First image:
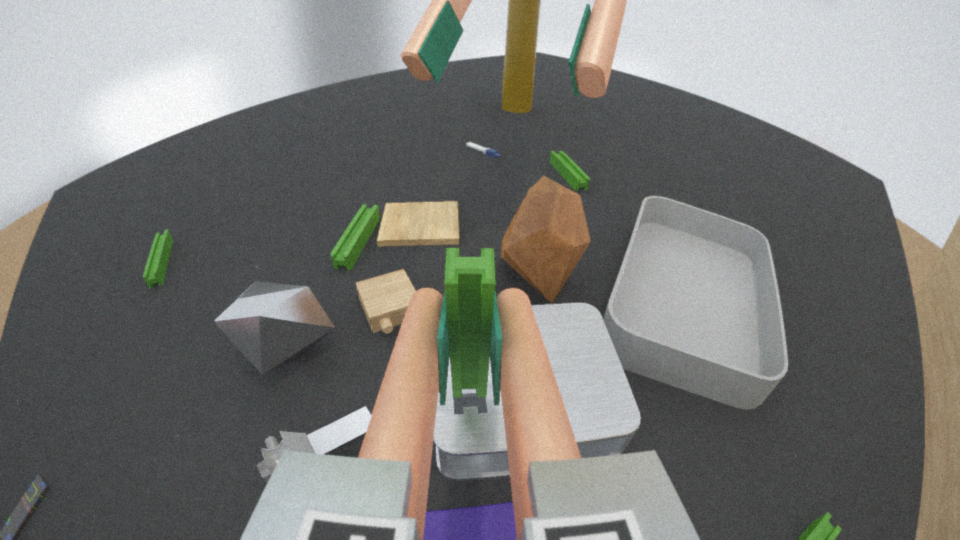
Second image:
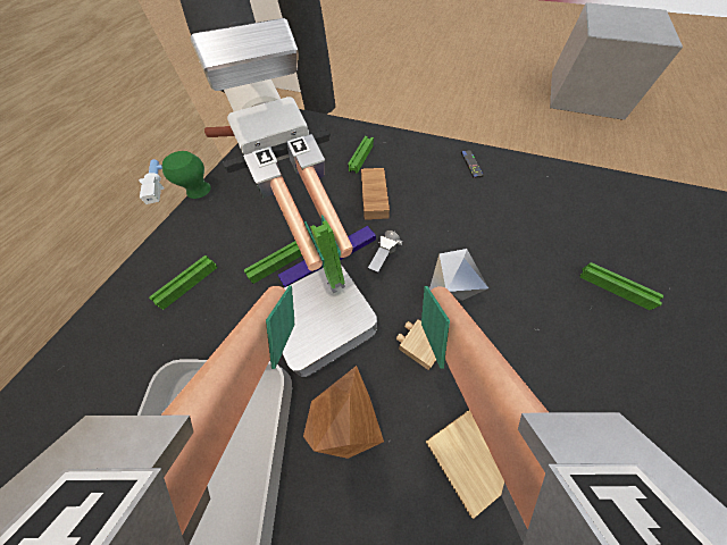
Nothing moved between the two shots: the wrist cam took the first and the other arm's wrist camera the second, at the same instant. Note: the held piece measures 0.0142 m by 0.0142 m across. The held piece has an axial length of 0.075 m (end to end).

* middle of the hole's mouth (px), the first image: (469, 399)
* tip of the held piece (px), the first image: (469, 383)
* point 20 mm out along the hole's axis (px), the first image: (470, 373)
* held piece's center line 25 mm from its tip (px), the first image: (469, 353)
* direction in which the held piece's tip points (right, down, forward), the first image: [-0.02, 0.68, 0.73]
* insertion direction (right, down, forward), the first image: [-0.02, 0.78, 0.63]
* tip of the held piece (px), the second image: (336, 281)
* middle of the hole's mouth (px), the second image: (336, 284)
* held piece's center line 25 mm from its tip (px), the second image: (331, 266)
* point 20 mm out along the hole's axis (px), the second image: (334, 275)
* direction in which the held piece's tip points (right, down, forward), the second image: [0.08, 0.61, 0.79]
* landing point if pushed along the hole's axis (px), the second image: (337, 286)
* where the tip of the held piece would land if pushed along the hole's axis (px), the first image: (469, 395)

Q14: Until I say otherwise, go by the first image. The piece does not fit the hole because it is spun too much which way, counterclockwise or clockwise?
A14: clockwise

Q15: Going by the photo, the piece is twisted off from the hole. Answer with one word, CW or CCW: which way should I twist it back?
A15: CCW

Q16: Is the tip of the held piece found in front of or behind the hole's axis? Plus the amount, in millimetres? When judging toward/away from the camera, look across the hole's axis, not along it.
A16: 2.2 mm behind

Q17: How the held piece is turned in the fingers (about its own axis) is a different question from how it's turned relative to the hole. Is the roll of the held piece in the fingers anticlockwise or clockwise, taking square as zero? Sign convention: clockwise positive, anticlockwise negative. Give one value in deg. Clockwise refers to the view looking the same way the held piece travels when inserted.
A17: 0

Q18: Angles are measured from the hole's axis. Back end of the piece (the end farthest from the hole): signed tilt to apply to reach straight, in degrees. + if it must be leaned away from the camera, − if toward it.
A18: 8°

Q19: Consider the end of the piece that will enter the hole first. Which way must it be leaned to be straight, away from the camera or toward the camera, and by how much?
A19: Toward the camera, 8°

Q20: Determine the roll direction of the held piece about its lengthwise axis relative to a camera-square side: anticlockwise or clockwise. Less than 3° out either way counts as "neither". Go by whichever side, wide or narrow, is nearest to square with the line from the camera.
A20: neither

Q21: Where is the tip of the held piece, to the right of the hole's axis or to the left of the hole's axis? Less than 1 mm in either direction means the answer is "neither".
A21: neither

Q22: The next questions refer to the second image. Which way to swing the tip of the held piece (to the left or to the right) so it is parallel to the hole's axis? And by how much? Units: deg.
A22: 1° left
